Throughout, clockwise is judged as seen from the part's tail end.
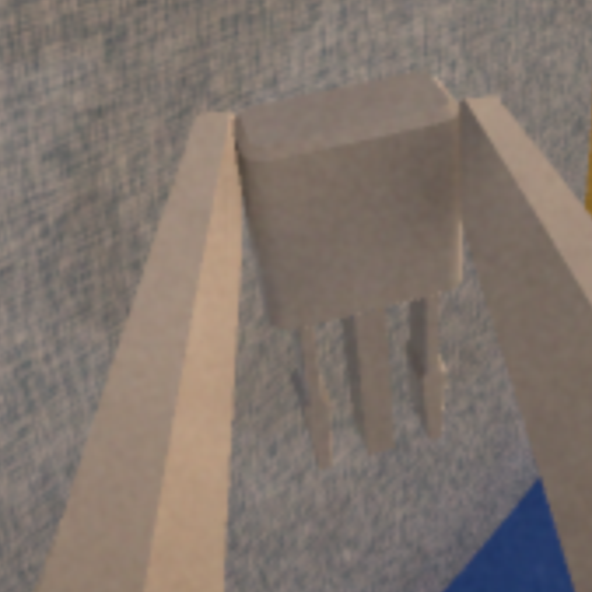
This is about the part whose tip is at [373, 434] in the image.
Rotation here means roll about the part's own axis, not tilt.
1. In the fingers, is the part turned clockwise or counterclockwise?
Counterclockwise
